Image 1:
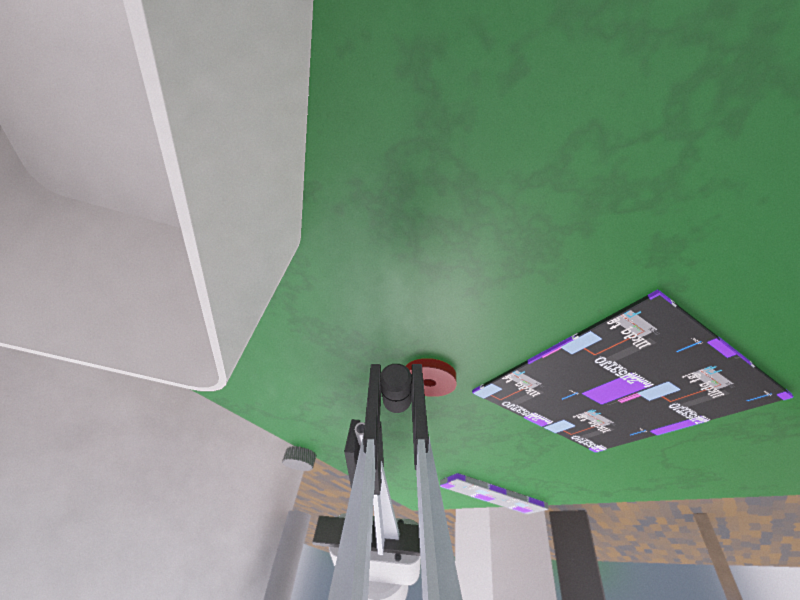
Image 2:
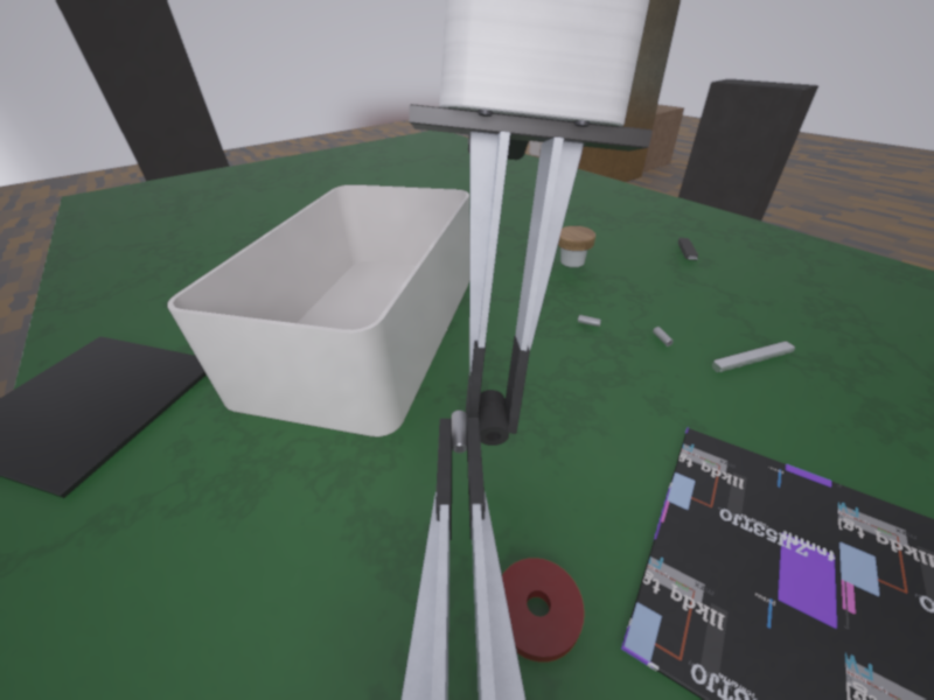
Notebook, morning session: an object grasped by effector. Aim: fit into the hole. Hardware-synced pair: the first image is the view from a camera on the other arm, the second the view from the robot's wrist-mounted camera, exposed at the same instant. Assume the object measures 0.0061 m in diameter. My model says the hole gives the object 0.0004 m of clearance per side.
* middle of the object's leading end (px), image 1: (361, 428)
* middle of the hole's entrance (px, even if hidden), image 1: (397, 399)
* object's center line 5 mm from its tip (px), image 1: (362, 432)
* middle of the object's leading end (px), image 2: (459, 415)
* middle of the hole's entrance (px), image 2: (493, 436)
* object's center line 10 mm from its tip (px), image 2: (459, 434)
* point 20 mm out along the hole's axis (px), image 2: (497, 475)
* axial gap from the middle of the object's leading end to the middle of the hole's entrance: 0 mm
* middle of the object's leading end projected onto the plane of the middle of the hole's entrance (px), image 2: (459, 415)
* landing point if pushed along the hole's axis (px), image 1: (361, 428)
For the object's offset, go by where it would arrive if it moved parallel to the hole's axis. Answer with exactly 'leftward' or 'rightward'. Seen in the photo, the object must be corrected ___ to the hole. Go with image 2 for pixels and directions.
rightward
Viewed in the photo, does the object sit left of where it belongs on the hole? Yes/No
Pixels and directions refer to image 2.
Yes
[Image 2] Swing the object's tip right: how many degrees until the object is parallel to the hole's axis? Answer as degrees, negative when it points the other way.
0.0
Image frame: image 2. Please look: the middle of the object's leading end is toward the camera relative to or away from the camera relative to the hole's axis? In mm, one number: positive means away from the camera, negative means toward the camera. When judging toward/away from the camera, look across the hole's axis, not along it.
-17
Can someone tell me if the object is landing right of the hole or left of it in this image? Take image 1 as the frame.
It's landing left of it.
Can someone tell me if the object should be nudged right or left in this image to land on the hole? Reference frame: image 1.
It should be nudged right.
